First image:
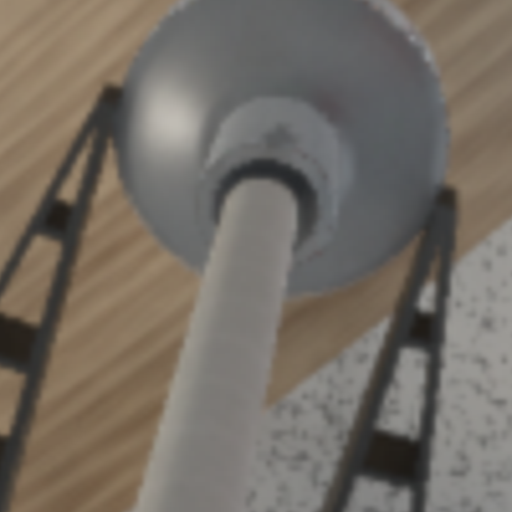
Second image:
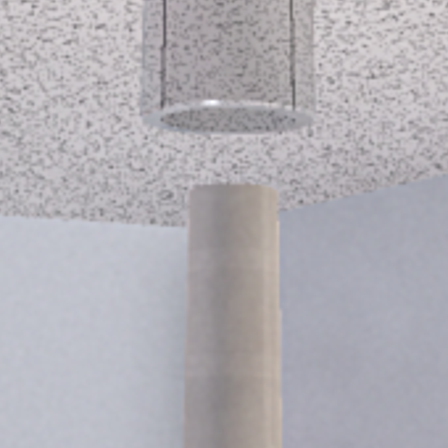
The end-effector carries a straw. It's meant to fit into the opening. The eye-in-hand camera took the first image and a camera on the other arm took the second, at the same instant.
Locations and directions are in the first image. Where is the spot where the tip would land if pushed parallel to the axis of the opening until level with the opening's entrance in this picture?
(265, 196)

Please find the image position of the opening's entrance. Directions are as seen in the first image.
(265, 209)

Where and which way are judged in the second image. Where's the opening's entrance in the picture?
(228, 120)

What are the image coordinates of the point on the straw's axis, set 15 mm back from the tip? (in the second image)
(232, 326)

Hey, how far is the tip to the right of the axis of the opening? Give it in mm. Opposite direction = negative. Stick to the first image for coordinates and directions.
-0.5

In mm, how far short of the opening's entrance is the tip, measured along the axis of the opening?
8.3 mm

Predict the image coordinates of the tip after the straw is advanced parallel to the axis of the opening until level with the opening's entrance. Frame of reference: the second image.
(233, 123)

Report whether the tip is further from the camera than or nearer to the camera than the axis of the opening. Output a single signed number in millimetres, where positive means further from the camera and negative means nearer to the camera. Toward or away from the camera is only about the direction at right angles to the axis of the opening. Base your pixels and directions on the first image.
-2.0

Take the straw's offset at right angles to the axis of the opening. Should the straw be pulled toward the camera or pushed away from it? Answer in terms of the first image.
pushed

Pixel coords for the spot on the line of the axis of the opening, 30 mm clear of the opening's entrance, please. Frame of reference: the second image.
(227, 390)

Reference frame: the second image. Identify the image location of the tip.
(233, 193)

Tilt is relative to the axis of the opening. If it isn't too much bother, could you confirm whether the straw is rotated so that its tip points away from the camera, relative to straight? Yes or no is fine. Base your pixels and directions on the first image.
No

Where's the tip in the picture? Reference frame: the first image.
(261, 212)

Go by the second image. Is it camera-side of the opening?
No.

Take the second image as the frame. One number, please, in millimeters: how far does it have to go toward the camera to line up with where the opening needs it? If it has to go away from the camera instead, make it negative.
+2.0 mm
